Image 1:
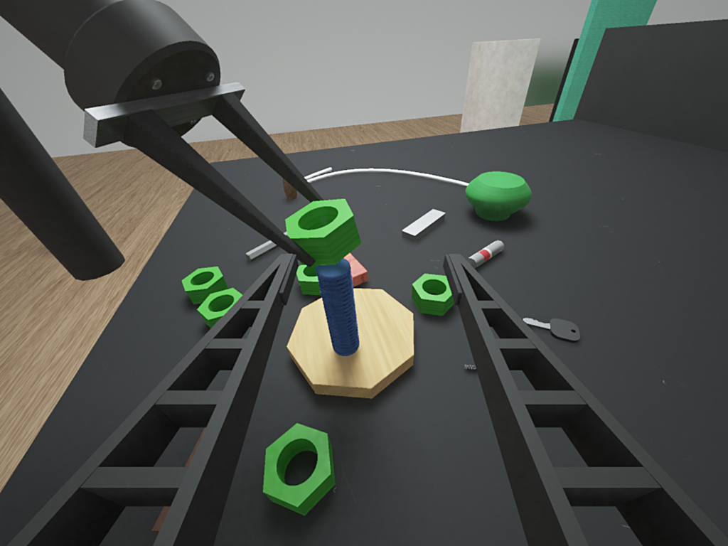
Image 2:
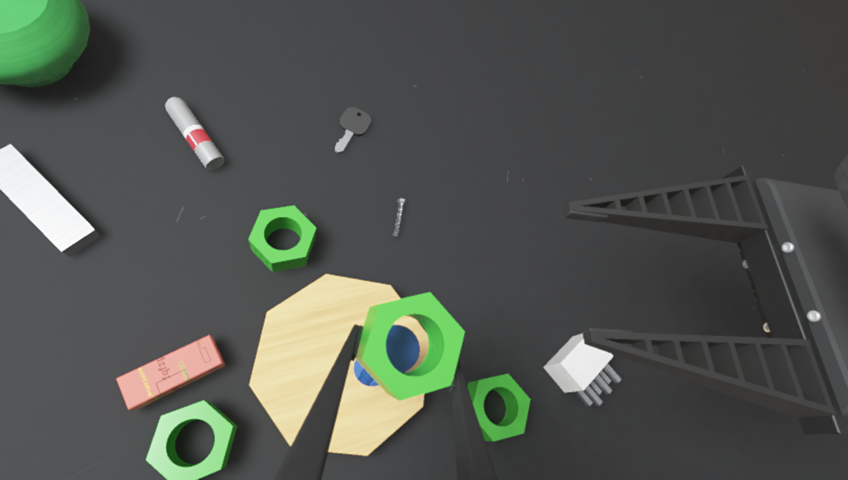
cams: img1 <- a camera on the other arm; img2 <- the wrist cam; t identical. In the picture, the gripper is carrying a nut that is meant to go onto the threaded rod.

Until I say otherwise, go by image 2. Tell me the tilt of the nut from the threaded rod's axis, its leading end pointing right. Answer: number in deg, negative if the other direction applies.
-4

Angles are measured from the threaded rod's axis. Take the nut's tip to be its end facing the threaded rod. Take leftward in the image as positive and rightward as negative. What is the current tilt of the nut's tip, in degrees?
4°

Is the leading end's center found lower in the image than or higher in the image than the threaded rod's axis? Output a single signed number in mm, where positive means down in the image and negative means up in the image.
+0.6

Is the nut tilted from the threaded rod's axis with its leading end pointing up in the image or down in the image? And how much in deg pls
10 degrees up

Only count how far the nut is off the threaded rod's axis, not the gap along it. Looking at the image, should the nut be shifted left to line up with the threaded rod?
No

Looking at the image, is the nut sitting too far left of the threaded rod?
Yes
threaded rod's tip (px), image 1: (333, 266)
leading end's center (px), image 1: (328, 244)
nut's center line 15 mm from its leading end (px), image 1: (321, 225)
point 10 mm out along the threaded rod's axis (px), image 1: (331, 253)
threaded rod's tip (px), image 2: (396, 348)
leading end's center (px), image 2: (402, 343)
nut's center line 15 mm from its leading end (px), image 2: (411, 344)
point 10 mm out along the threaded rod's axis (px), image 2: (401, 344)
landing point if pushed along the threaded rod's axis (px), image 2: (395, 349)
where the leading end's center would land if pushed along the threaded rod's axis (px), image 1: (332, 265)

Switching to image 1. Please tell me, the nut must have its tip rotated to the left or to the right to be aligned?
To the left.

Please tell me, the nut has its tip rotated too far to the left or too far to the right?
Too far to the right.

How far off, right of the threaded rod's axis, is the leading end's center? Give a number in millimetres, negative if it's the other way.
-0.4

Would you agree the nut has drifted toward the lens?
No
